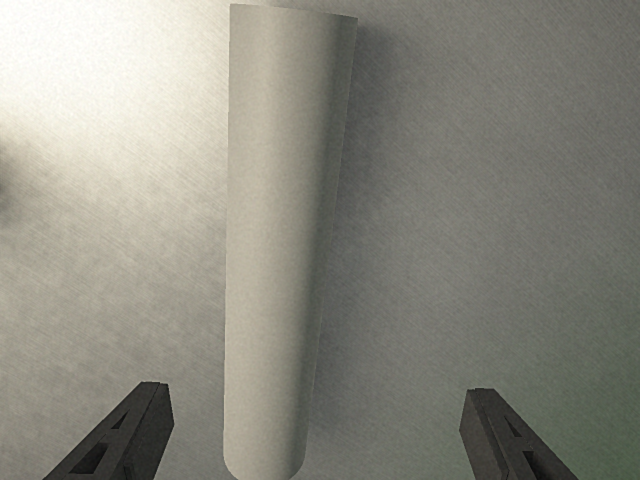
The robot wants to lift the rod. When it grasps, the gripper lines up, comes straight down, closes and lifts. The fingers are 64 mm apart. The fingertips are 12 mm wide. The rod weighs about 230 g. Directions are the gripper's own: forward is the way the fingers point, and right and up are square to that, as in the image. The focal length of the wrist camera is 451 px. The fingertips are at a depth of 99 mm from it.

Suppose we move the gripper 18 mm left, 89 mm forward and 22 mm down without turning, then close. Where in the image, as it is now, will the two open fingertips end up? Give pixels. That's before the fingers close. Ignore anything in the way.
(201, 285) and (353, 288)

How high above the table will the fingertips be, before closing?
18 mm

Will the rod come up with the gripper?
Yes.

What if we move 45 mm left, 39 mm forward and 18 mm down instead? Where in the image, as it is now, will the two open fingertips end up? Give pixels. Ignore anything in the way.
(72, 352) and (276, 356)
